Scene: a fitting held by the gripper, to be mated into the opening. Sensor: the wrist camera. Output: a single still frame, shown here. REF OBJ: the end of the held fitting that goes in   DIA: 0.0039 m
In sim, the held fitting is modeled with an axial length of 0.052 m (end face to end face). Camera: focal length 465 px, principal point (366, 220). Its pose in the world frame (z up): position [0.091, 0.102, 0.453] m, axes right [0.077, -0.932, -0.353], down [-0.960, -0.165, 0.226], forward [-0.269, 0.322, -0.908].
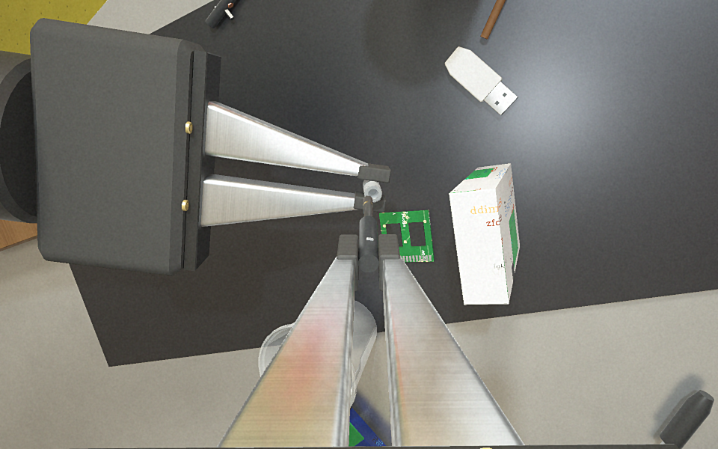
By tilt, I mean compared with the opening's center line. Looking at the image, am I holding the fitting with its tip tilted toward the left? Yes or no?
No
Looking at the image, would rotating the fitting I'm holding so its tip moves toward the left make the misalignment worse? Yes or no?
No
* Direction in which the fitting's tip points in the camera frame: [0.00, -0.42, 0.91]
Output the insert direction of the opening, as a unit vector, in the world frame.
[-0.01, 0.39, -0.92]
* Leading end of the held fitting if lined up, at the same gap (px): (374, 199)
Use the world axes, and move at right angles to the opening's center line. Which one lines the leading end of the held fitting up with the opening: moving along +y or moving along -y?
-y
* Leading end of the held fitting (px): (367, 199)
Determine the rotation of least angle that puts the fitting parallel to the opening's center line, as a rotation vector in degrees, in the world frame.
[1, 9, 4]
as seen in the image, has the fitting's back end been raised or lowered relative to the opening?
it's been lowered.
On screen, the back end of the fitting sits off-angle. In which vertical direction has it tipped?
Down
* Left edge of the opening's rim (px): (368, 194)
